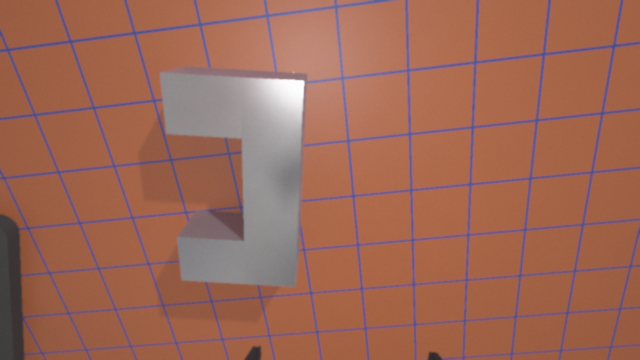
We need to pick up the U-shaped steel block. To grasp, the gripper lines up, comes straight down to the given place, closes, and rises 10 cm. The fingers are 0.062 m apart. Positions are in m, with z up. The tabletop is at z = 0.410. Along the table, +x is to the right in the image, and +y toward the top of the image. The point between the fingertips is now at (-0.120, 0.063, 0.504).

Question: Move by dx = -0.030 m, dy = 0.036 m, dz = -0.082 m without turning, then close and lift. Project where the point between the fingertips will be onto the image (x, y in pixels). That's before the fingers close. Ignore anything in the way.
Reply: (284, 180)

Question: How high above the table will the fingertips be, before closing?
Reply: 0.011 m

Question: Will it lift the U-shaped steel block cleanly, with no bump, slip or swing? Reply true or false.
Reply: true
